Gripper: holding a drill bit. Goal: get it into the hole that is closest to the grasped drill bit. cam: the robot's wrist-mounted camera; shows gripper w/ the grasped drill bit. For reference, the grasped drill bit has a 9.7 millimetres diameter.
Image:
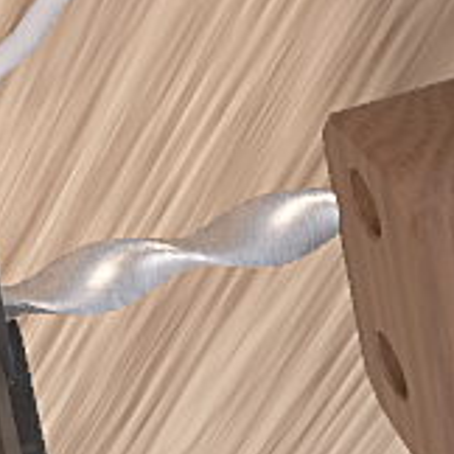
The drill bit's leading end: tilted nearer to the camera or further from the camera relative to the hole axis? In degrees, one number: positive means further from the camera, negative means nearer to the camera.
0
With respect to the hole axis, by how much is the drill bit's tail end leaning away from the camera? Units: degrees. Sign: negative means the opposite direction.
0
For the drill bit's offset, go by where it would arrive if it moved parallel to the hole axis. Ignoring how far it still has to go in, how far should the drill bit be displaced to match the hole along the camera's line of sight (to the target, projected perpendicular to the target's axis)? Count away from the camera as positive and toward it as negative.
+6.0 mm
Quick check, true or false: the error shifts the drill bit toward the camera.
True
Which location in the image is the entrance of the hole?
(362, 203)
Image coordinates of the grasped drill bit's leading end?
(332, 212)
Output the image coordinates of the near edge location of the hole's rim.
(372, 200)
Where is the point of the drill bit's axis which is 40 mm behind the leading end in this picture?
(45, 292)
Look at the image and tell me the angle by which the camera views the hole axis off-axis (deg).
75°
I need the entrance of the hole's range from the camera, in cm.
16.2 cm
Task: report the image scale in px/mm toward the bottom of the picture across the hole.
7.4
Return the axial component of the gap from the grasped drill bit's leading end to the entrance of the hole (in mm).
5.7 mm
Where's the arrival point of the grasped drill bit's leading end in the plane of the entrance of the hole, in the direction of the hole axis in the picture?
(374, 201)
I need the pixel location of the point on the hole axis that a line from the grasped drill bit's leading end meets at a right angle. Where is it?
(321, 214)
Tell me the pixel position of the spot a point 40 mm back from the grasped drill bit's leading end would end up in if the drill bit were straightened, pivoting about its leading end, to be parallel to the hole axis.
(45, 291)
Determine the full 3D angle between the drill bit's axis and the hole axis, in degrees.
0°
